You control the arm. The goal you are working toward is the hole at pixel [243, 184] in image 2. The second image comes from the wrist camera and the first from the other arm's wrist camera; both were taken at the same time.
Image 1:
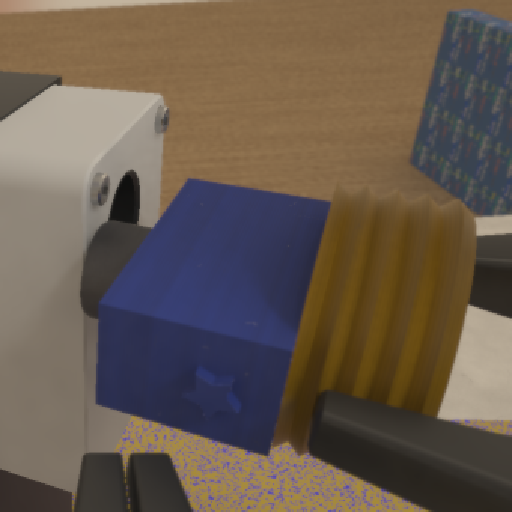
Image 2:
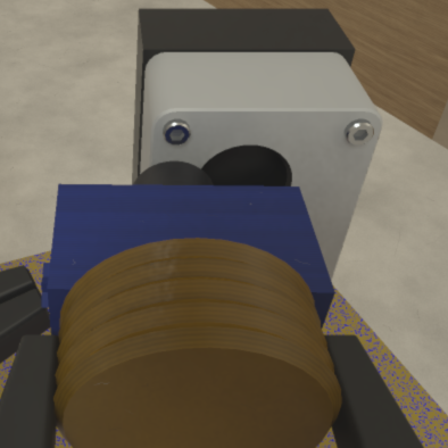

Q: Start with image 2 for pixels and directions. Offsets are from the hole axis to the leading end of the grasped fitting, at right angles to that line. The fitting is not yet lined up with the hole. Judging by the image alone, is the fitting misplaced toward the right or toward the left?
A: Toward the left

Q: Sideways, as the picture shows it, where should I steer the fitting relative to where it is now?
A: Further right

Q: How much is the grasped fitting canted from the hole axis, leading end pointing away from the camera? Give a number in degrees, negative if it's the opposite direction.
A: -1

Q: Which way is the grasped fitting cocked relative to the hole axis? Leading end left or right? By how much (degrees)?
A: Right, 1°
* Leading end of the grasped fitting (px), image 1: [98, 268]
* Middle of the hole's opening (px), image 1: [123, 222]
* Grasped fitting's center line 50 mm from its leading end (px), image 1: [371, 330]
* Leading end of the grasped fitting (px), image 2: [171, 191]
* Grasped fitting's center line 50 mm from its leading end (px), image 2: [190, 376]
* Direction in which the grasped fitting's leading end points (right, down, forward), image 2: [0.02, -0.65, 0.76]
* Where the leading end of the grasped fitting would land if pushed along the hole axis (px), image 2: [171, 190]
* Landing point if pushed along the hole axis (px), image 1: [96, 267]

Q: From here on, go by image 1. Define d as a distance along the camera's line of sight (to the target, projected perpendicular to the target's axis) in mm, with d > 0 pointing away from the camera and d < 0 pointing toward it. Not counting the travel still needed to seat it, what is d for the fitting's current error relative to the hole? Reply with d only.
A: -13.5

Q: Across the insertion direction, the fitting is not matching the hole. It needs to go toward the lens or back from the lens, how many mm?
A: Back from the lens, 13.5 mm.
